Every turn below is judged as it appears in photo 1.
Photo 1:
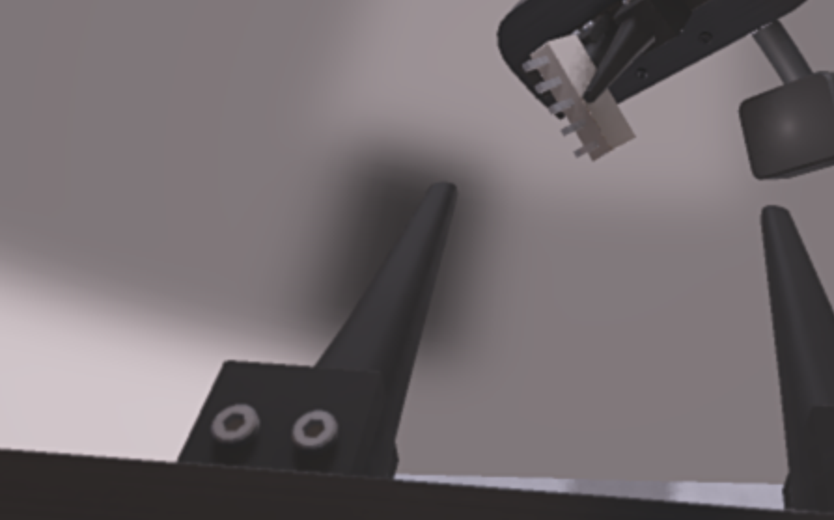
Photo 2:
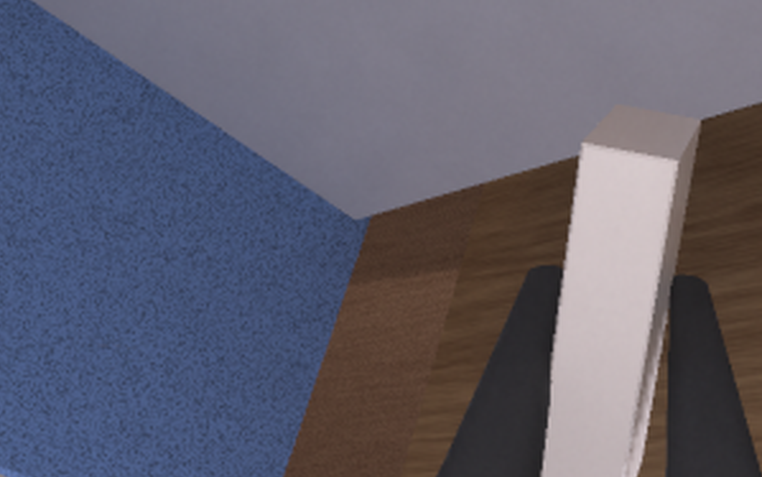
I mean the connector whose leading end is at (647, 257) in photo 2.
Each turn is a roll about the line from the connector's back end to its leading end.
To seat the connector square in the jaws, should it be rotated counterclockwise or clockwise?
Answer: clockwise
